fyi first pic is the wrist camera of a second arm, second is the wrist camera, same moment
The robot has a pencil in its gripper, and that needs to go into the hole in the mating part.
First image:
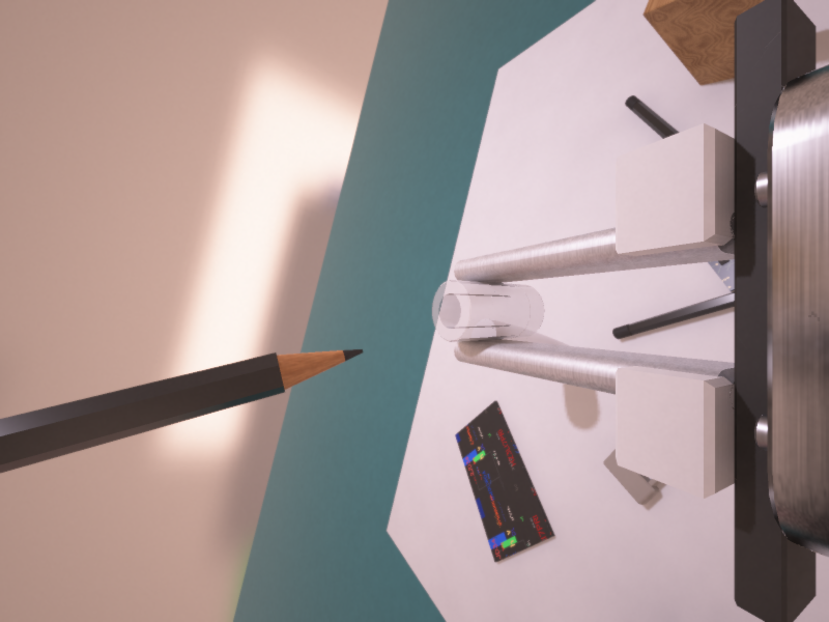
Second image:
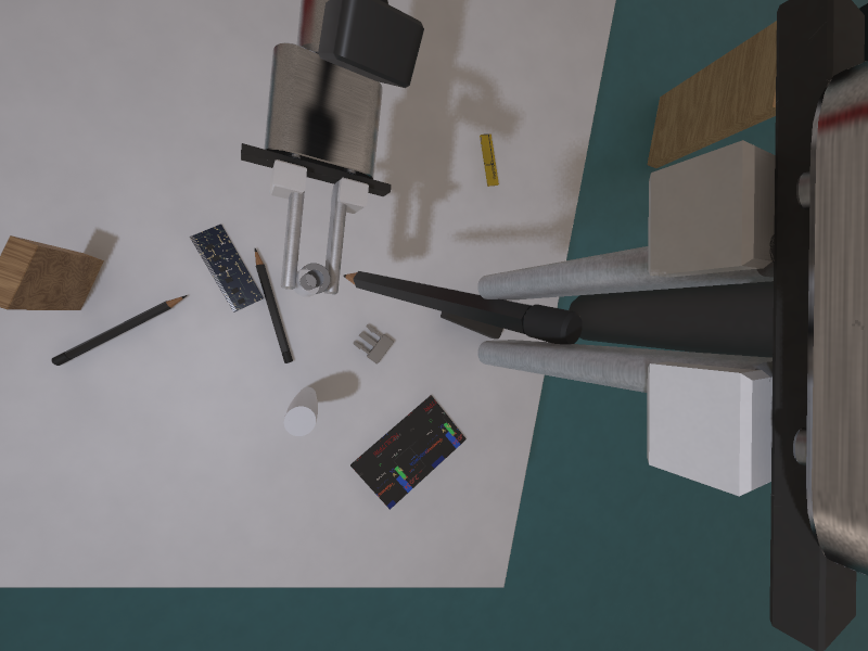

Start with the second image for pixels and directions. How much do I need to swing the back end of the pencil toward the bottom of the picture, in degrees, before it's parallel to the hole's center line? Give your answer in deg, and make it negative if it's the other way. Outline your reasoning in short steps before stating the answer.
Leading end at [344, 275]
50 mm back along its center line: [391, 287]
If it were straight, that would be at [372, 263]
The difference has a component of 21.5 px toward the bottom of the picture
At about 2.2 px/mm, that's 21.5 / 2.2 = 9.8 mm
Its back end leans asin(9.8 / 50) = 11° that way, so its leading end points toward the top of the picture
=> -11
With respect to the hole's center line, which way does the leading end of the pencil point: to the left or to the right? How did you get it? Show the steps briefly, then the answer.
Leading end at [344, 275]
50 mm back along its center line: [391, 287]
If it were straight, that would be at [372, 263]
The difference has a component of 20.2 px to the right
At about 2.09 px/mm, that's 20.2 / 2.09 = 9.7 mm
Its back end leans asin(9.7 / 50) = 11° that way, so its leading end points to the left
=> Left
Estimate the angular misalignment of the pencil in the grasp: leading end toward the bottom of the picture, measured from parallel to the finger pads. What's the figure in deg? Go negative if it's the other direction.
-11
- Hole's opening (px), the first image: [449, 310]
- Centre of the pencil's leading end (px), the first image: [362, 350]
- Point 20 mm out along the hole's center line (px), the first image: [393, 310]
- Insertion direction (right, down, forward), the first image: [0.84, 0.00, 0.55]
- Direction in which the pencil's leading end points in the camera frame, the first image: [0.90, -0.21, 0.37]
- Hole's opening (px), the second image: [314, 278]
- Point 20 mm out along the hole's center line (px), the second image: [321, 275]
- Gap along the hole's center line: 29.4 mm
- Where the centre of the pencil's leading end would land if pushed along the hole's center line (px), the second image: [332, 280]
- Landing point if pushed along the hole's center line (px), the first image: [449, 345]
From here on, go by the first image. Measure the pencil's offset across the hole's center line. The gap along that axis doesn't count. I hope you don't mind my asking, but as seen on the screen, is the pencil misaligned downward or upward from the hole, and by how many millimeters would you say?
Downward, 10.6 mm
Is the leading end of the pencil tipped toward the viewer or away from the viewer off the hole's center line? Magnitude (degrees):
Toward, 11°
